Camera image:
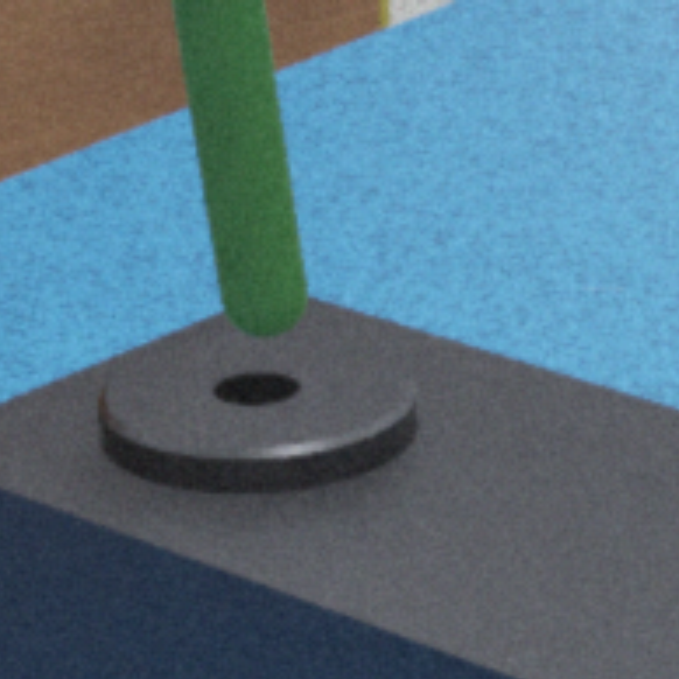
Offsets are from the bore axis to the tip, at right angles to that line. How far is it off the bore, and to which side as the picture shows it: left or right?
1 mm to the right
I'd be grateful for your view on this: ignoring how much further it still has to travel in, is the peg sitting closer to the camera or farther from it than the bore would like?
closer
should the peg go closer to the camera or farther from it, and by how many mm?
farther from the camera, 14 mm
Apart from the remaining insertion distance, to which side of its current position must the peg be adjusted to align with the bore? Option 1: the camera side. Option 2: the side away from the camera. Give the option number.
2
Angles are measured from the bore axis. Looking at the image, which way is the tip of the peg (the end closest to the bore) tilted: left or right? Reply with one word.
right
